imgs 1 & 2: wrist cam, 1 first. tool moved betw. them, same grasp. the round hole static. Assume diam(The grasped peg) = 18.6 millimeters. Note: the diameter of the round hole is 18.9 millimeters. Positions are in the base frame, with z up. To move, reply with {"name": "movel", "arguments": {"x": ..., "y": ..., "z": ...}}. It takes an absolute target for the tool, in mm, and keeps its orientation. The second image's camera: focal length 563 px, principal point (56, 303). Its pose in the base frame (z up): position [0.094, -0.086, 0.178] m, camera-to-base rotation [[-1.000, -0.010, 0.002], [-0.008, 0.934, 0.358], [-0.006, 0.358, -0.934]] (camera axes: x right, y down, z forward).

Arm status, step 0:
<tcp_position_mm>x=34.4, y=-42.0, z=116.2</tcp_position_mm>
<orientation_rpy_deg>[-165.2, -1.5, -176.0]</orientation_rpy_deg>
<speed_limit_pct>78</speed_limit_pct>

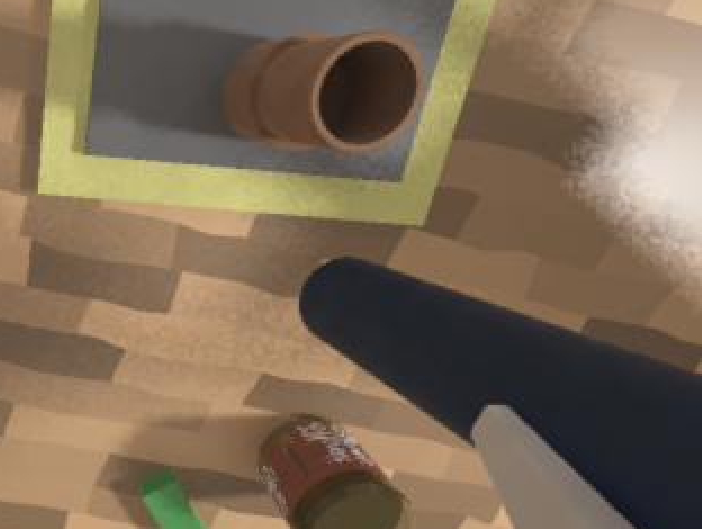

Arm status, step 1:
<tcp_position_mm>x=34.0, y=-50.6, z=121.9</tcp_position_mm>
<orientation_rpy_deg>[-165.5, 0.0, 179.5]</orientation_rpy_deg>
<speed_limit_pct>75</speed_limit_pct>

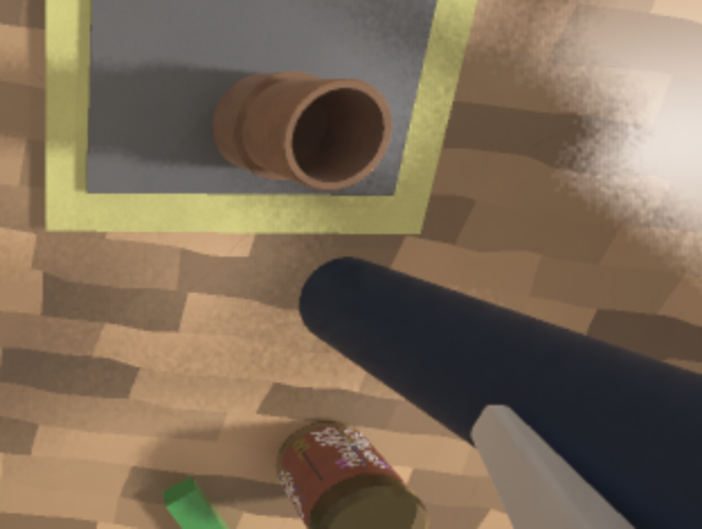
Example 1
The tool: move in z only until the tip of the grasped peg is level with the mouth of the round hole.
{"name": "movel", "arguments": {"x": 34.0, "y": -50.6, "z": 113.1}}
